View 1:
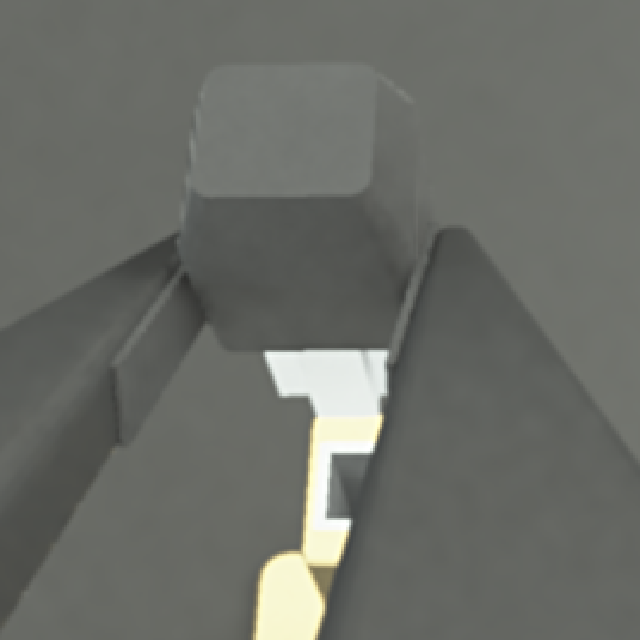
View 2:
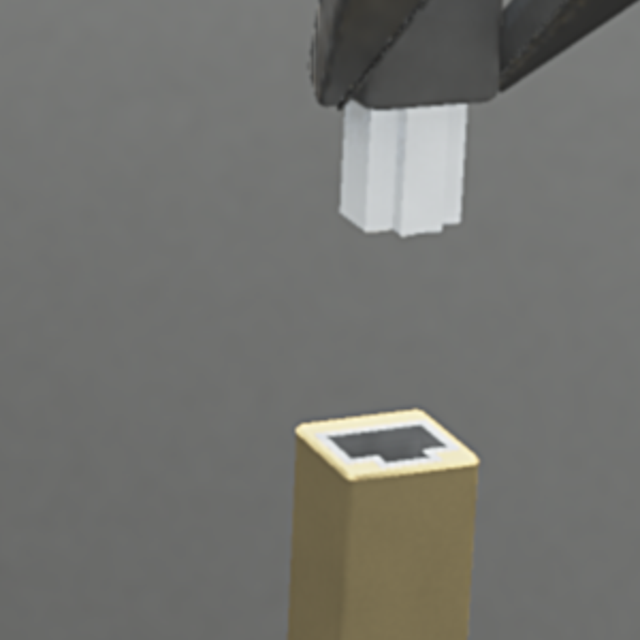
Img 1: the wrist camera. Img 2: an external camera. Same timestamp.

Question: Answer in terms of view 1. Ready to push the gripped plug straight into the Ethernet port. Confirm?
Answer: Yes. It's lined up and straight, so push it straight in.
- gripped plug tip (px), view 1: (352, 360)
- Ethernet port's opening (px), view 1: (389, 485)
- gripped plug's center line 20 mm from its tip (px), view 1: (317, 237)
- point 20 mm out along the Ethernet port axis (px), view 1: (363, 394)
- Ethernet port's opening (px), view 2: (386, 441)
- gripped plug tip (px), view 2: (399, 219)
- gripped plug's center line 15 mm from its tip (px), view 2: (406, 90)
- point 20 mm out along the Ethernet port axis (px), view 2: (395, 277)
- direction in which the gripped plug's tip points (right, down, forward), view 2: [-0.04, 0.96, 0.29]
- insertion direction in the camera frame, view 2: [-0.03, 0.96, 0.29]
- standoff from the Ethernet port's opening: 27 mm
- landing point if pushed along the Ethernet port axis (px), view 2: (387, 442)
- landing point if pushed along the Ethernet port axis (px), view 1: (389, 488)
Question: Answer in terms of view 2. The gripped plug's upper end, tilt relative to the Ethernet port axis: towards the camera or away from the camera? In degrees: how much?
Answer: 0.0°
